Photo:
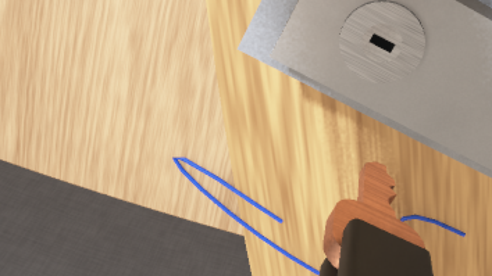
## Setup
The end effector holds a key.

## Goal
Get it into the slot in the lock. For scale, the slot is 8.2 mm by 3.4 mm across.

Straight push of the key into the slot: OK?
Yes. It's lined up and straight, so guide it straight in.
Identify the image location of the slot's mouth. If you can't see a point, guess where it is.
(382, 43)
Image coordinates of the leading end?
(378, 168)
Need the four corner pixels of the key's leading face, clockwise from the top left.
(376, 161), (385, 165), (379, 175), (370, 171)
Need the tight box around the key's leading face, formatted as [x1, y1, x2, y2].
[370, 161, 385, 175]
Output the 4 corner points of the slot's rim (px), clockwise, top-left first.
(373, 33), (395, 44), (390, 53), (368, 41)
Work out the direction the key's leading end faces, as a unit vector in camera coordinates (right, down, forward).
[0.00, -0.38, 0.93]
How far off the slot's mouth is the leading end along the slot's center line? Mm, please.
86 mm
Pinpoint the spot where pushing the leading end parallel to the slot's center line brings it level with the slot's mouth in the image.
(382, 43)
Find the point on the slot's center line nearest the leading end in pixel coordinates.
(378, 167)
